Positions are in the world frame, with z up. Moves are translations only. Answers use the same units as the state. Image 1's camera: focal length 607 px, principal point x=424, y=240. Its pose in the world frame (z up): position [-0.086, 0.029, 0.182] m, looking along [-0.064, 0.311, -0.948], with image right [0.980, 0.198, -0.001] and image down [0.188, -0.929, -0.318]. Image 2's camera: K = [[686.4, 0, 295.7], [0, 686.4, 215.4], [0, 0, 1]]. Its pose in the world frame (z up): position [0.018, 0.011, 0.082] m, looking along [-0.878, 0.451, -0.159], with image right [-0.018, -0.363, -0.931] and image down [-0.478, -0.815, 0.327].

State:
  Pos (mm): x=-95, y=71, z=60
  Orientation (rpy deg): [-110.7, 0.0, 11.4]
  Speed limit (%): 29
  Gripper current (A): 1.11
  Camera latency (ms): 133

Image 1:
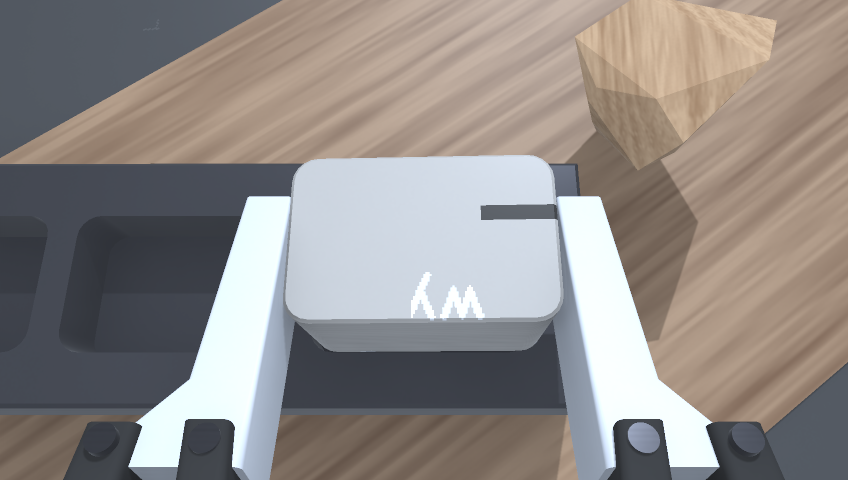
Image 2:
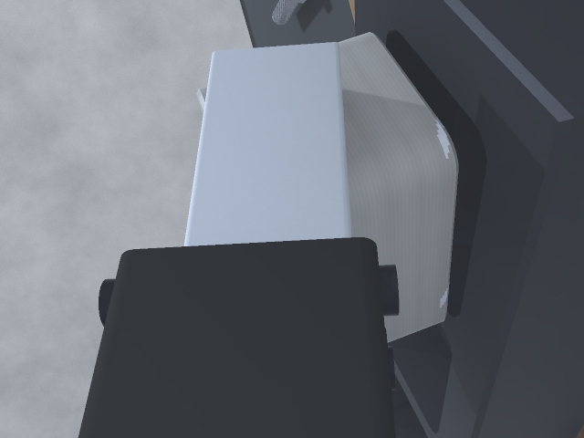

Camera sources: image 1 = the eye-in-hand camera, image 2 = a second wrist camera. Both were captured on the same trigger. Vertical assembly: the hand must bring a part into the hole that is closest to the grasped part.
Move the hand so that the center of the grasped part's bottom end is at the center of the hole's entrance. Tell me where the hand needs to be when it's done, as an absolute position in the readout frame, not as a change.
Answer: x=-97, y=71, z=57
